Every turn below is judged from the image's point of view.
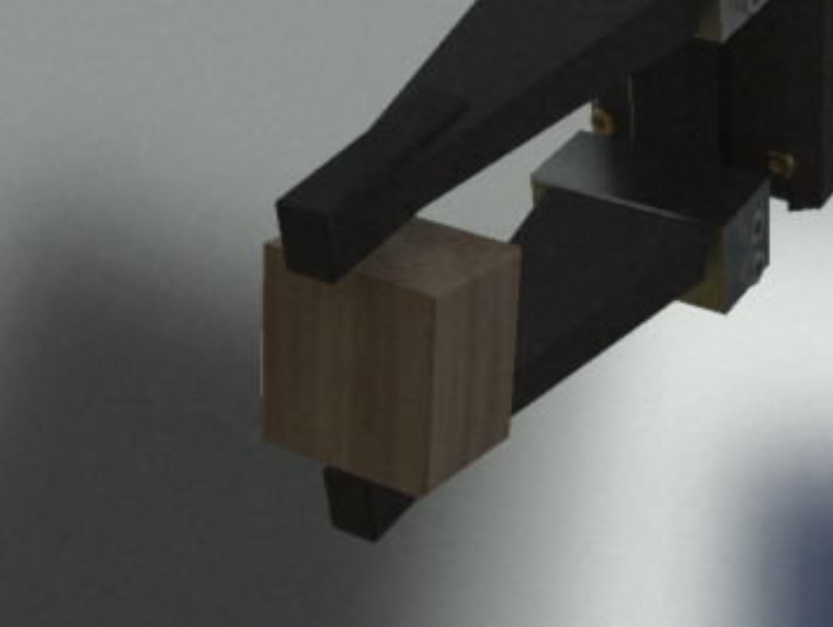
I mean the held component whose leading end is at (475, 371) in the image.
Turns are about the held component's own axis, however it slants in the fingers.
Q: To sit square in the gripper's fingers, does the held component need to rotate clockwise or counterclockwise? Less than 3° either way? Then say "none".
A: Counterclockwise
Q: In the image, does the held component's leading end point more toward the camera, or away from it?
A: Toward
